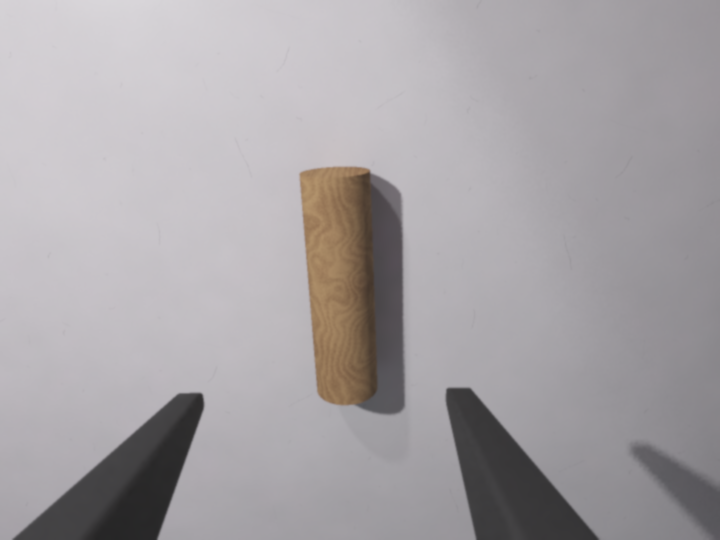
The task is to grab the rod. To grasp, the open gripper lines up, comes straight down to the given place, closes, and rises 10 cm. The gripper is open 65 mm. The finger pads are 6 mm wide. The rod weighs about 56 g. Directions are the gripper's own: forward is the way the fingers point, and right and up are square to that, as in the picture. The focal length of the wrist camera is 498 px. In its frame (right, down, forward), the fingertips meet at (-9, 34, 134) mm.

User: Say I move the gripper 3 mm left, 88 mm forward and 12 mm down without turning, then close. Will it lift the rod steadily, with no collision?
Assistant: No.

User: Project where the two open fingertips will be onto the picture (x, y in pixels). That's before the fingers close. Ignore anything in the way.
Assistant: (256, 307) and (403, 304)
